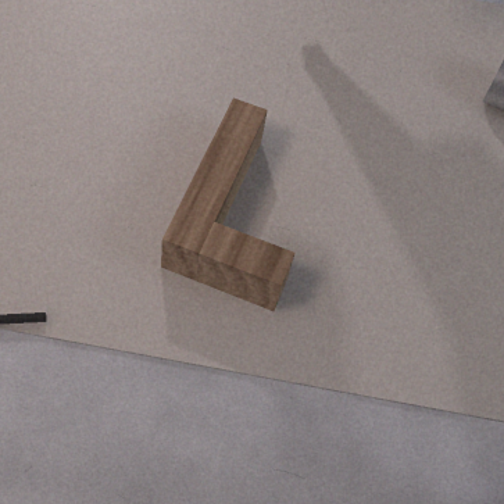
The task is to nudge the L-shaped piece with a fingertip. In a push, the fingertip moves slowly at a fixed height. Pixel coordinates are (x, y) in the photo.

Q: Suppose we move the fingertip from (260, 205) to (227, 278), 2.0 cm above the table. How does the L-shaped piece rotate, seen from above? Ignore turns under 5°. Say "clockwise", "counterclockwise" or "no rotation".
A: clockwise
